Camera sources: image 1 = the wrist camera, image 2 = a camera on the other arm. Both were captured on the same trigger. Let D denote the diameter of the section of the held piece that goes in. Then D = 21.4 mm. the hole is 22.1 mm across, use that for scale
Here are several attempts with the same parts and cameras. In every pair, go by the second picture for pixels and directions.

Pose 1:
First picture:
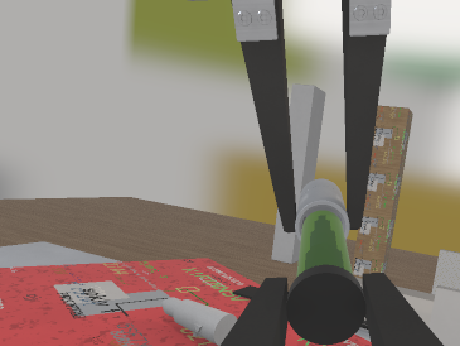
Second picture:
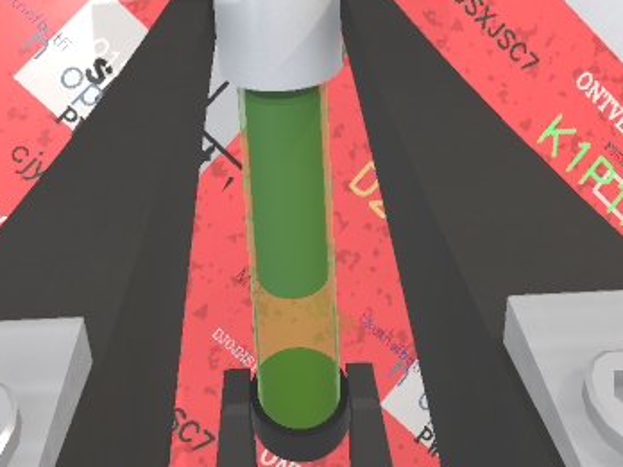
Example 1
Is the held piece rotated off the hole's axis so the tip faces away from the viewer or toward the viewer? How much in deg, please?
0.0°

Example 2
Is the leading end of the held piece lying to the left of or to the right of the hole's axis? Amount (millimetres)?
0.0 mm

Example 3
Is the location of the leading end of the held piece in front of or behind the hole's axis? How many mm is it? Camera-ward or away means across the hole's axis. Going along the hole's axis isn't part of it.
0.0 mm

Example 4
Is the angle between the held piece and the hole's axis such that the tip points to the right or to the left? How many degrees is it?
0.0°
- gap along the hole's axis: 4.0 mm

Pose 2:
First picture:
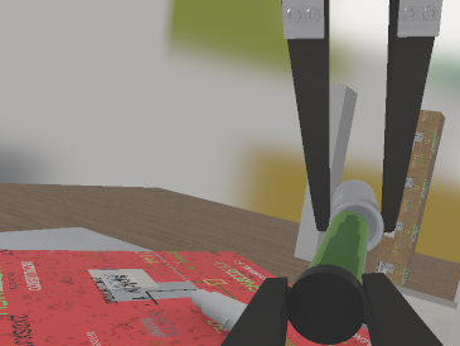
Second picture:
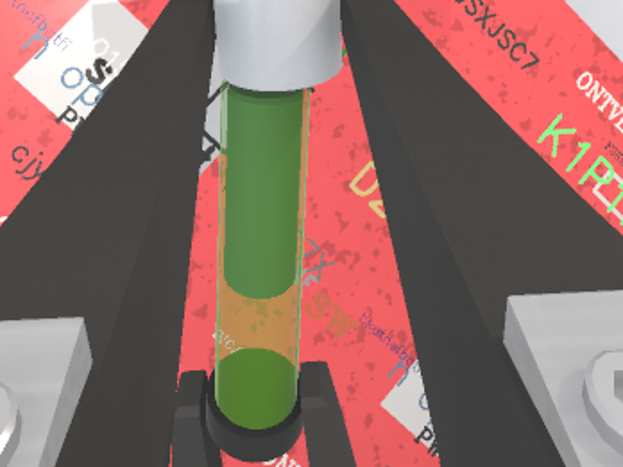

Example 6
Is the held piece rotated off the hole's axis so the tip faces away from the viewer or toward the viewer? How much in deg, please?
0.0°

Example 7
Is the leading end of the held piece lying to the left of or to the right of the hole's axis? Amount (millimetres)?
left, 3.7 mm

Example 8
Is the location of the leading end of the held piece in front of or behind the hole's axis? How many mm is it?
0.0 mm

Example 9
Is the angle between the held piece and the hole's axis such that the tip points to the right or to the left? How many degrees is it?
right, 5.2°
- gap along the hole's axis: 3.6 mm
